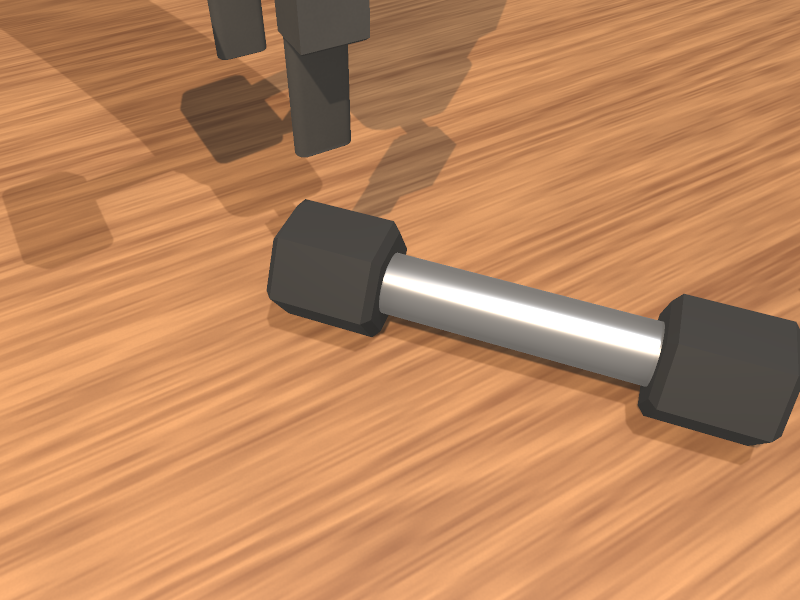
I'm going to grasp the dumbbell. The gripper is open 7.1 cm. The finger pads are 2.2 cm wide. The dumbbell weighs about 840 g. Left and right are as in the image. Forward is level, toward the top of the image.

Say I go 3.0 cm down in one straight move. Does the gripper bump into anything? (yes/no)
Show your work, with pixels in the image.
Path of the gripper's tip: [279, 95] to [286, 159]
Height above the table: 6.5 cm to 3.5 cm
After 2.5 cm, a finger hits the dumbbell at [303, 209].
Answer: yes
